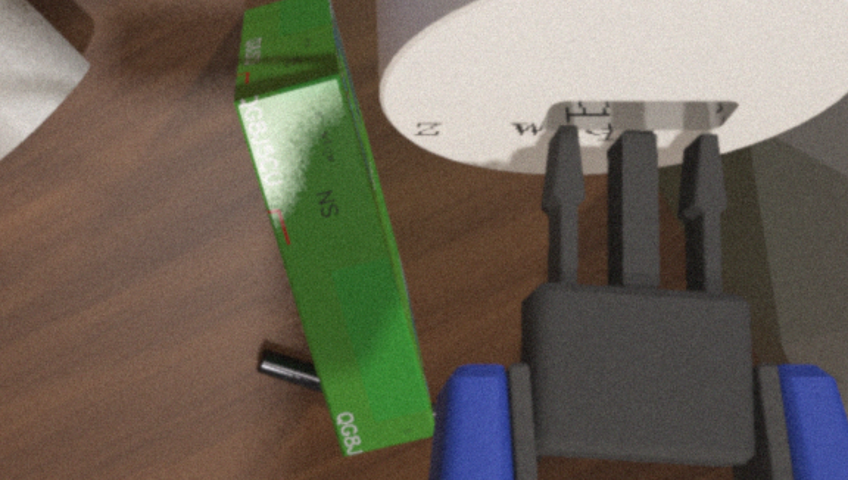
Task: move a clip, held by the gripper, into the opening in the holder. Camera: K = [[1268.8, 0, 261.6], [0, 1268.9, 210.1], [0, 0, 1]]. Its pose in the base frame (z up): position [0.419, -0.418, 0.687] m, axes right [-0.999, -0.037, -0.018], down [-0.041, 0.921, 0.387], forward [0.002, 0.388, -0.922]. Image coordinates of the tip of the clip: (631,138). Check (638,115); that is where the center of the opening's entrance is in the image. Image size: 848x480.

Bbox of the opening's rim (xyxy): [538, 100, 743, 130]
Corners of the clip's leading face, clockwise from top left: (560,124), (718,134), (699,151), (548,142)
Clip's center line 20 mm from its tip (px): (633,315)
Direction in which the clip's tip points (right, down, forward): [0.06, -0.97, 0.25]
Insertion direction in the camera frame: [0.00, -0.94, 0.34]
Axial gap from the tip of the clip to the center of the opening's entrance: 1 mm
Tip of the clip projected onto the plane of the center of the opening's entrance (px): (630,126)
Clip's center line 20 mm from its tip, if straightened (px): (650,312)

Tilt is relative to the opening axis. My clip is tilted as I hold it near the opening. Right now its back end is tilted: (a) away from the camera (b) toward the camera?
a

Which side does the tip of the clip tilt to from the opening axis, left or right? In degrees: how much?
5 degrees right

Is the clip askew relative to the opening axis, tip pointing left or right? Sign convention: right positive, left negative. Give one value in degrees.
5

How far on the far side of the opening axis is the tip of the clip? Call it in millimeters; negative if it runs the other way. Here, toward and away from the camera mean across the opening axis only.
3

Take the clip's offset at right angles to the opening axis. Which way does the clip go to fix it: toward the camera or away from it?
Toward the camera, 3 mm.

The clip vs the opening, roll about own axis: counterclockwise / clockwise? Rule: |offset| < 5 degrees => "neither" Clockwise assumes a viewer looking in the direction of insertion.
neither

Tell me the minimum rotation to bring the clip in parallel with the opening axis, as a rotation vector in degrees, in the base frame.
[6, -2, 3]

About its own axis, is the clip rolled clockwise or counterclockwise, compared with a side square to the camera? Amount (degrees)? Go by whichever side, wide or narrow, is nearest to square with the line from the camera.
16 degrees clockwise

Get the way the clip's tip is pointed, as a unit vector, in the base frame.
[-0.02, -0.80, -0.61]

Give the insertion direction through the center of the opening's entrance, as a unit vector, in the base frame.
[0.04, -0.73, -0.68]
